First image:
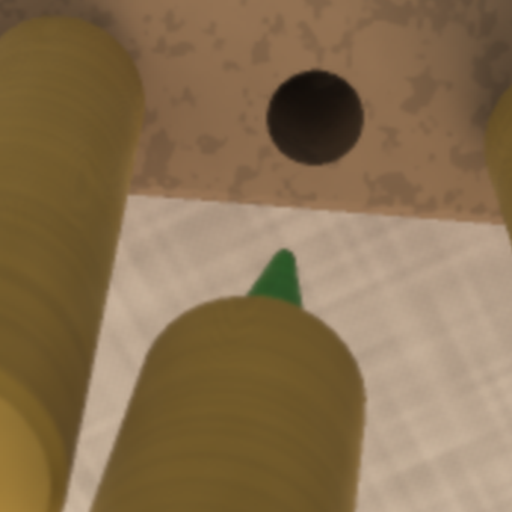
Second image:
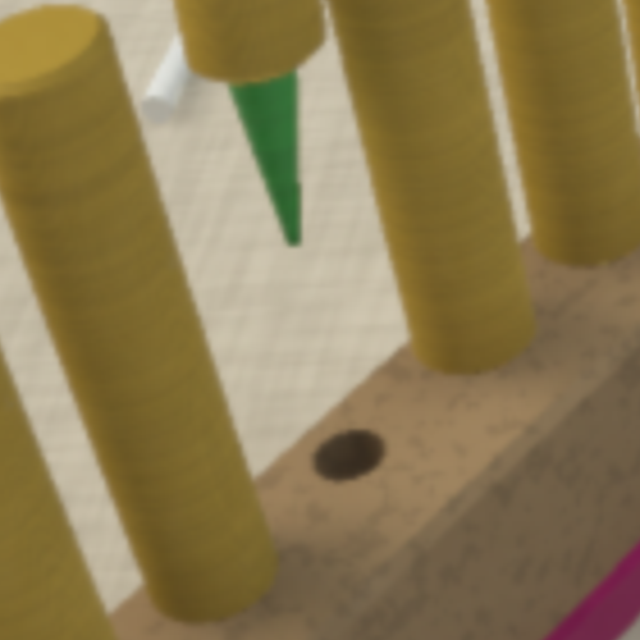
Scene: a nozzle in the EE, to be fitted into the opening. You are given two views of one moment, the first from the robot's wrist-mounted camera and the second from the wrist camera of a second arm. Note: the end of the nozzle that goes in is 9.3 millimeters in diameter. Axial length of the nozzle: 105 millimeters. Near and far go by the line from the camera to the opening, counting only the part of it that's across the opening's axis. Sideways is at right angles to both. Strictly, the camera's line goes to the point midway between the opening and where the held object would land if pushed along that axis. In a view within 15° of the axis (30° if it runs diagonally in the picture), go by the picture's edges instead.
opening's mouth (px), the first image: [315, 118]
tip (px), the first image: [284, 259]
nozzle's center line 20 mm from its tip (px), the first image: [261, 359]
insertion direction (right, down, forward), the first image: [0.00, -0.50, 0.86]
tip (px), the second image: [294, 243]
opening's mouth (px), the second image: [349, 455]
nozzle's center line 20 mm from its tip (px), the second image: [266, 99]
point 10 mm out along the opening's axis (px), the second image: [332, 395]
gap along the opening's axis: 30.8 mm
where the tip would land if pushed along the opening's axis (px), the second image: [348, 433]
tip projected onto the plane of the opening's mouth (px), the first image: [282, 143]
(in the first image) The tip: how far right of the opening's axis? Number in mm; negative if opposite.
-3.4
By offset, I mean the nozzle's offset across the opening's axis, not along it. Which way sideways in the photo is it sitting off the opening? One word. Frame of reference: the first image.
left
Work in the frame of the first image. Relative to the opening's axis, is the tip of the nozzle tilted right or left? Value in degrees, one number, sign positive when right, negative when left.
5.4
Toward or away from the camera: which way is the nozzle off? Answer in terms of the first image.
Away from the camera
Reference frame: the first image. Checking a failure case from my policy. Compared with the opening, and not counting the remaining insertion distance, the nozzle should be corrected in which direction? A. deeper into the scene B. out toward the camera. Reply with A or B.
B
